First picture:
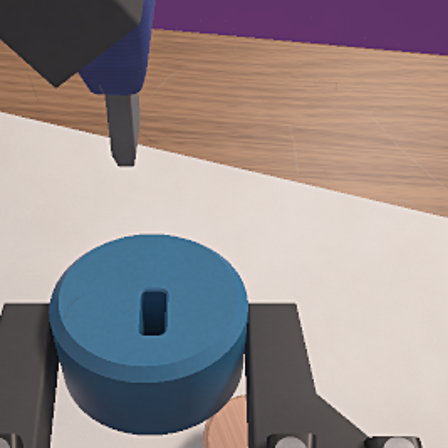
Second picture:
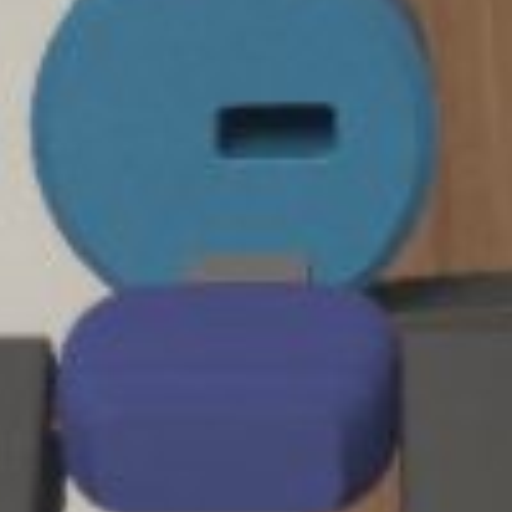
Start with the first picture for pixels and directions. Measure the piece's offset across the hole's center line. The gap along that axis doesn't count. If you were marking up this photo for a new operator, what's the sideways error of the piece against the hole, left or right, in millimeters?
Left, 1.5 mm
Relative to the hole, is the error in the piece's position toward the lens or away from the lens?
Away from the lens
